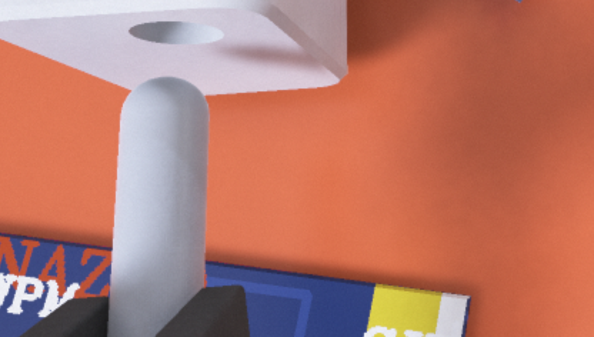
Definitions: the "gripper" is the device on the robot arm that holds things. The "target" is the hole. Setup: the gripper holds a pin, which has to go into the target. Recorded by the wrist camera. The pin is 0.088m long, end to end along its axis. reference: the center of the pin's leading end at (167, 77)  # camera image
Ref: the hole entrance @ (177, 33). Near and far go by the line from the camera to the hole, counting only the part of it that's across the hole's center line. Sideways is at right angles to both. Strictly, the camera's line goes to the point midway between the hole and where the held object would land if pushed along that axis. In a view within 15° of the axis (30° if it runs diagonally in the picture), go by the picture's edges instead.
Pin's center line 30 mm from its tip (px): (157, 295)
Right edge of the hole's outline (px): (223, 35)
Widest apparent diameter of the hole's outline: 95 px
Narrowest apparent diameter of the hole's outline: 23 px
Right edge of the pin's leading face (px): (176, 78)
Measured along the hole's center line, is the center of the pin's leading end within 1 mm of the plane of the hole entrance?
No
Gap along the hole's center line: 5.5 mm
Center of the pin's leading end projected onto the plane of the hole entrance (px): (169, 40)
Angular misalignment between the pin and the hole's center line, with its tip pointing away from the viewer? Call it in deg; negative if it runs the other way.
0
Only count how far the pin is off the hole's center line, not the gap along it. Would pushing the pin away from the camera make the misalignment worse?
Yes
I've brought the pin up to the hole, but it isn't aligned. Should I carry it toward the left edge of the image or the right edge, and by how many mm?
The right edge, 1.0 mm
